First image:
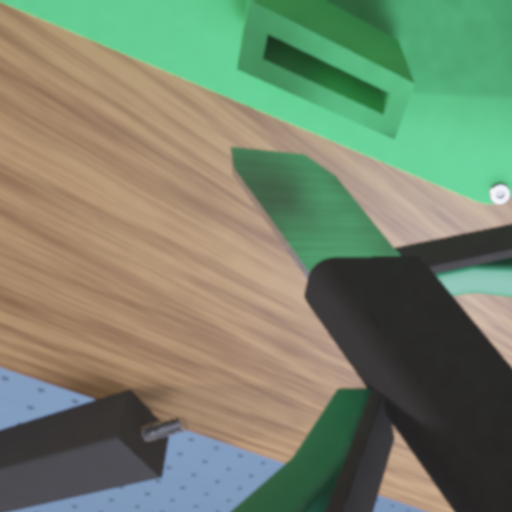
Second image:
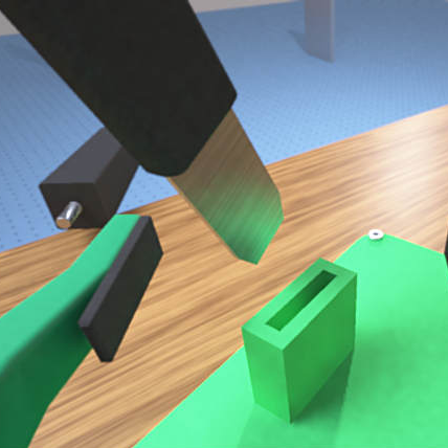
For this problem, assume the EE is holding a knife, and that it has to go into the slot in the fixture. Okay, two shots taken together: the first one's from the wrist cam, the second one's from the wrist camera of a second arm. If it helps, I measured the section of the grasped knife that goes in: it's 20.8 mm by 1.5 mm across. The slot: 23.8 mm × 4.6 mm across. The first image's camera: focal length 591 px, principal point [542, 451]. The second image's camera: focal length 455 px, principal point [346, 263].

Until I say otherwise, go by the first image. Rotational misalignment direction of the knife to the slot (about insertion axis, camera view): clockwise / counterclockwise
counterclockwise
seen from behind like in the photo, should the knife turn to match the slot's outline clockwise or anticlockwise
clockwise
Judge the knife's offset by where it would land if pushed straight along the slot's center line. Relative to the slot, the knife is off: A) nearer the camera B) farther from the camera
B
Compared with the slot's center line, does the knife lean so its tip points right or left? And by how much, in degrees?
Left, 24.2 deg
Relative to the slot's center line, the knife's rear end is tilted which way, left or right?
Right
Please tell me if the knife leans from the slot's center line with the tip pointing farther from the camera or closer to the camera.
Closer
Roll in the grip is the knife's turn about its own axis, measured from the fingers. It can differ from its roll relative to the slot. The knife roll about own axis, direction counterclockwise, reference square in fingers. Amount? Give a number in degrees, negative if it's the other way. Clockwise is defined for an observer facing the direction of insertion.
-32.5
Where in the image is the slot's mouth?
[329, 77]
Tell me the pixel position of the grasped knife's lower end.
[269, 152]
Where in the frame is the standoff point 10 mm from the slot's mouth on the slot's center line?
[331, 95]
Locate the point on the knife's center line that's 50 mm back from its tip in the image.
[395, 316]
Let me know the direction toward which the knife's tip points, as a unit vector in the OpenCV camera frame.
[-0.59, -0.74, 0.32]
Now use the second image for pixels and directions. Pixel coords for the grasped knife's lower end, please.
[269, 241]
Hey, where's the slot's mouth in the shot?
[303, 298]
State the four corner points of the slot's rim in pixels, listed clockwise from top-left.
[264, 323], [323, 269], [337, 275], [279, 331]
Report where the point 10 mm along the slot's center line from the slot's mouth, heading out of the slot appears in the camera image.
[301, 266]
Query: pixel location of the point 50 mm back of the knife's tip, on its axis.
[162, 87]
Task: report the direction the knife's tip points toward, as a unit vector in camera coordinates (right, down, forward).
[0.23, 0.49, 0.84]
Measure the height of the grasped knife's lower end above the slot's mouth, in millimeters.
6.1 mm
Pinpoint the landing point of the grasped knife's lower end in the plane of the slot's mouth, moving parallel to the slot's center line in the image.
[271, 259]
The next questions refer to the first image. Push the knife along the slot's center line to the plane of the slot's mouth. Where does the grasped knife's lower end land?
[269, 139]
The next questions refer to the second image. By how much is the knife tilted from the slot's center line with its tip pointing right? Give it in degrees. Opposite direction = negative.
+17.1
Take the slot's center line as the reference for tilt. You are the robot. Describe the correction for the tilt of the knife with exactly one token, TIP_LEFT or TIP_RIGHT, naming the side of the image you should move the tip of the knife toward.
TIP_LEFT
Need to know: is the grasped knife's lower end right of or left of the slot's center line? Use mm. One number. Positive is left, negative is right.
+7.3
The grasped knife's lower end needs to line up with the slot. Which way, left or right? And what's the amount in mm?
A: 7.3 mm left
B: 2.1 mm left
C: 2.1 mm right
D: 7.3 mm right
D
